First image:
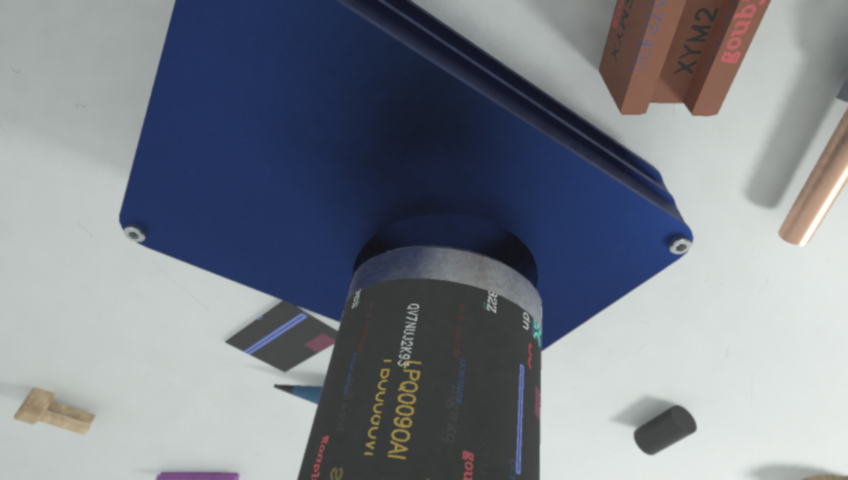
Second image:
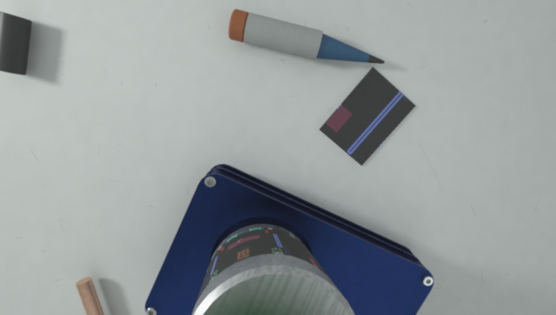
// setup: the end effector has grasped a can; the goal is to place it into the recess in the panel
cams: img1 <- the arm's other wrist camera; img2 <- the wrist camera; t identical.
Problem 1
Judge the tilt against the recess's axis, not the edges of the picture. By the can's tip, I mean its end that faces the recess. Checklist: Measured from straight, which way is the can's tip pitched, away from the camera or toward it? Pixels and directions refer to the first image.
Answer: The tip is pitched 11° toward the camera.
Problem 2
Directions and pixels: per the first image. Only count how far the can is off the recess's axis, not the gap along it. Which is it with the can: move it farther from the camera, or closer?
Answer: Move it farther from the camera, 2 mm.
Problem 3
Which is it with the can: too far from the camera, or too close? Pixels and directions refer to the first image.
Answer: Too close to the camera, 2 mm.
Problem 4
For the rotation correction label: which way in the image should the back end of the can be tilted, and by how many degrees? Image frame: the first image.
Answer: Right, 7°
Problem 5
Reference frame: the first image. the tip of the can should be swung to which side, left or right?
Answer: left
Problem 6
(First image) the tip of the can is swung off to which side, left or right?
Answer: right
